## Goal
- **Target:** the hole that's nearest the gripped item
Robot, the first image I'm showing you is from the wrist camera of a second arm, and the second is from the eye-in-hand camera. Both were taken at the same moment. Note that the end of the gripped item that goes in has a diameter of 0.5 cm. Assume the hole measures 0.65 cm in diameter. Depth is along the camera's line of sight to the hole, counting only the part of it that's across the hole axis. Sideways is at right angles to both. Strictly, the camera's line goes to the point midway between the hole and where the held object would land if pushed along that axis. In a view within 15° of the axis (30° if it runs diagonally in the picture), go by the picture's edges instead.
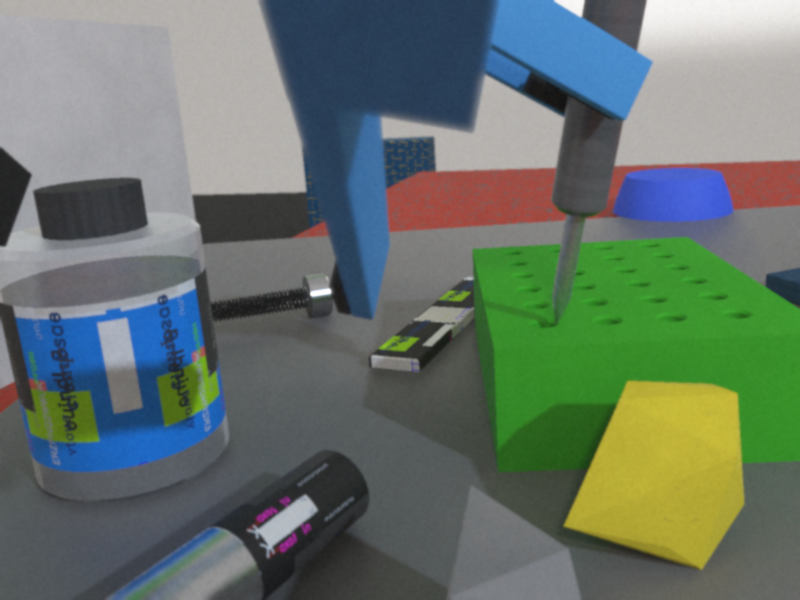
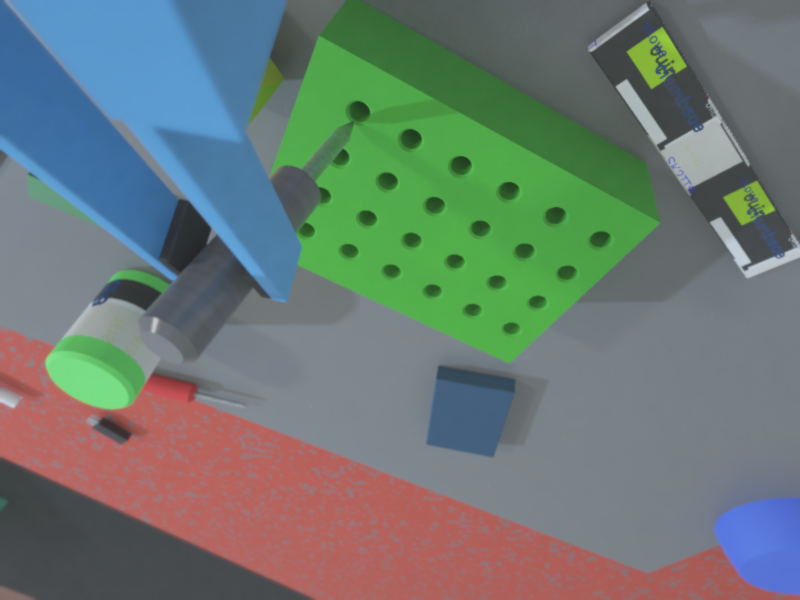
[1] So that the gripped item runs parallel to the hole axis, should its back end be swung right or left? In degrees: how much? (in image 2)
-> right, 9°
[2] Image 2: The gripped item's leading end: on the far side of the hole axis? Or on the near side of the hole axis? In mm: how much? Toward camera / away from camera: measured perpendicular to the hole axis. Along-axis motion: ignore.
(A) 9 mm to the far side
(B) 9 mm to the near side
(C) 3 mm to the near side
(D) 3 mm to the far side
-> D
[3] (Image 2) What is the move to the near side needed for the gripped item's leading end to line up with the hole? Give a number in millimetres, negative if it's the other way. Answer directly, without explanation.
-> 3
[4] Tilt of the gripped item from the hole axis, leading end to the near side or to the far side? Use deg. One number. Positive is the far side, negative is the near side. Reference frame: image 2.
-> -9
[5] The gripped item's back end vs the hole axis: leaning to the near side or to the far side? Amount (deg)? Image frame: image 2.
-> far side, 9°
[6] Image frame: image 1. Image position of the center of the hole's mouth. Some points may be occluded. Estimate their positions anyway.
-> [543, 323]
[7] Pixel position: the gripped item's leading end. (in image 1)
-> [556, 322]
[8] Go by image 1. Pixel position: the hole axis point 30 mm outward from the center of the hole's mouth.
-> [542, 213]
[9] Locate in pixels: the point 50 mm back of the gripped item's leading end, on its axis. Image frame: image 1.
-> [590, 139]
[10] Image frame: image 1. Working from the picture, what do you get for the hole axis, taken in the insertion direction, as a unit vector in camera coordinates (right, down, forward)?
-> [0.07, 0.96, 0.27]
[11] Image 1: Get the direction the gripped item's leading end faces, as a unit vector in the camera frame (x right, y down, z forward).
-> [-0.07, 0.90, 0.43]
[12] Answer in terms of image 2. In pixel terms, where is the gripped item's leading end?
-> [353, 122]
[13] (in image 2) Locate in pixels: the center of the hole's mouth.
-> [358, 112]
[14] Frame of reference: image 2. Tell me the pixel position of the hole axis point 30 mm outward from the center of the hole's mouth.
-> [331, 167]
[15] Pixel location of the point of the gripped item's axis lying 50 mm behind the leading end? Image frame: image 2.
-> [263, 227]
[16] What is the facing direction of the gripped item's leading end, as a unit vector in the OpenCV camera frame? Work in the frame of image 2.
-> [0.38, -0.70, 0.61]
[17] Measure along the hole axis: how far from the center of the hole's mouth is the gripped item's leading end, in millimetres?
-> 0 mm
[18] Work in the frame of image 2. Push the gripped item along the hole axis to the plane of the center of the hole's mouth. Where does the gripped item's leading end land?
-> [353, 121]
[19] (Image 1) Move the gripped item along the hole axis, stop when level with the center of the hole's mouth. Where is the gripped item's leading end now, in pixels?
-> [556, 323]
